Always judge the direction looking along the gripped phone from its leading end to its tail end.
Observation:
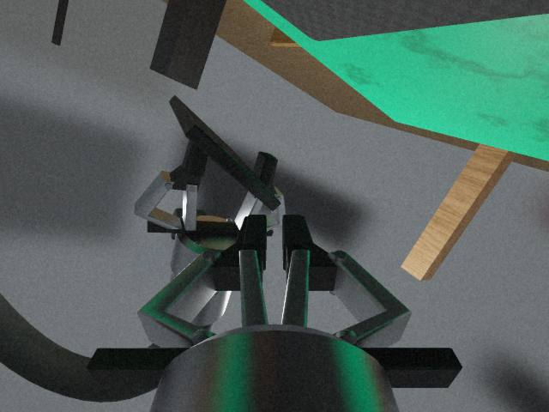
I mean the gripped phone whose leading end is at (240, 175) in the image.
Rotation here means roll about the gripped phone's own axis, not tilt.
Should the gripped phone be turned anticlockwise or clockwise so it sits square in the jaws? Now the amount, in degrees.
31° anticlockwise
